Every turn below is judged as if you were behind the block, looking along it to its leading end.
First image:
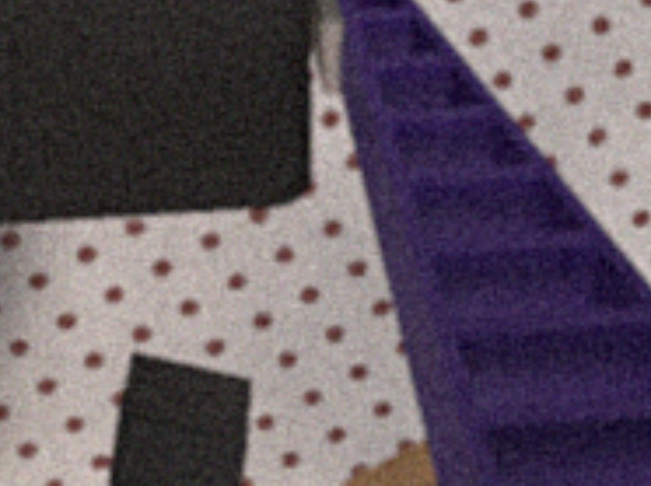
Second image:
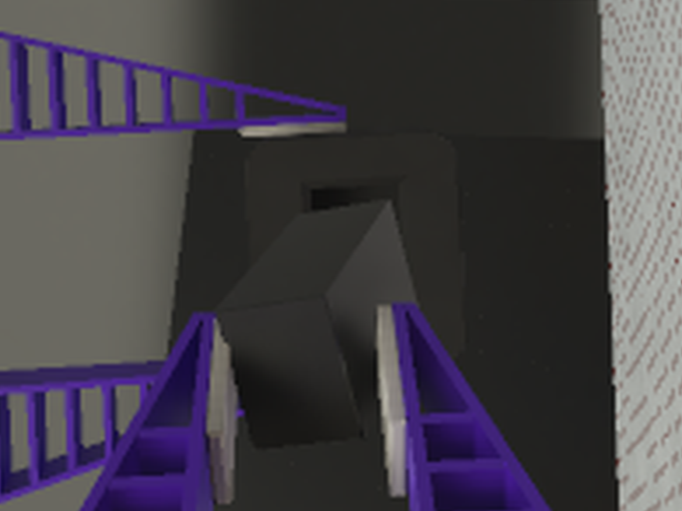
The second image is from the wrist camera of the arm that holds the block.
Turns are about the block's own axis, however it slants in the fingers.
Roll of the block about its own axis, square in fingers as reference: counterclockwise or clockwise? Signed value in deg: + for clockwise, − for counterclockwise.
-12
